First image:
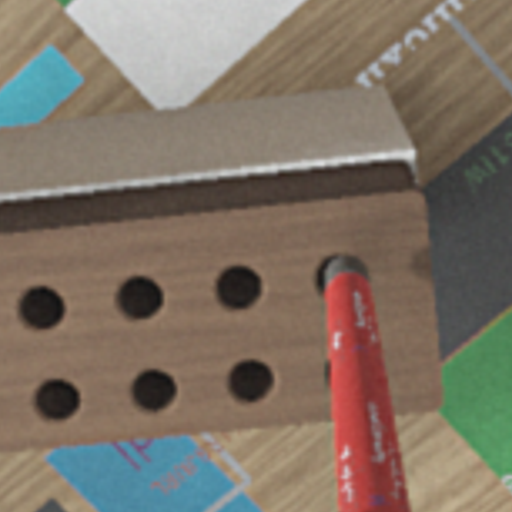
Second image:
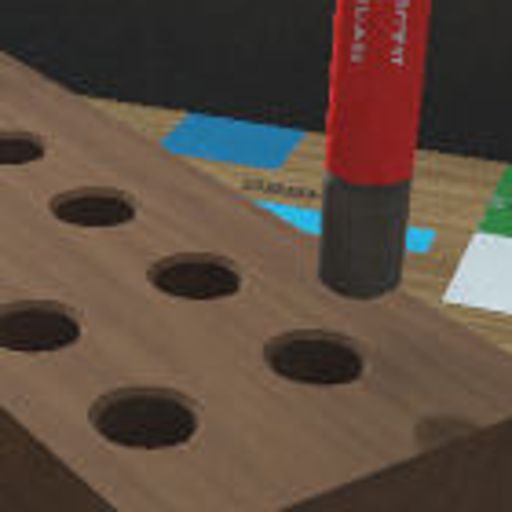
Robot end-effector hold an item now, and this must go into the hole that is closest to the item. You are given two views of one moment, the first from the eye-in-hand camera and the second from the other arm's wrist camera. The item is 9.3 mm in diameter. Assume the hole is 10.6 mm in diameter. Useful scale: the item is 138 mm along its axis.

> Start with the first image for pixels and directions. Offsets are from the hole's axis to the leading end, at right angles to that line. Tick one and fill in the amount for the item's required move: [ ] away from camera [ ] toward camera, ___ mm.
Away from camera, 3.7 mm
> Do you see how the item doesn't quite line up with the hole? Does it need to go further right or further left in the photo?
It needs to go further left.
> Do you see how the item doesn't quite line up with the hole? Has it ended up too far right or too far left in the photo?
It's ended up too far right.
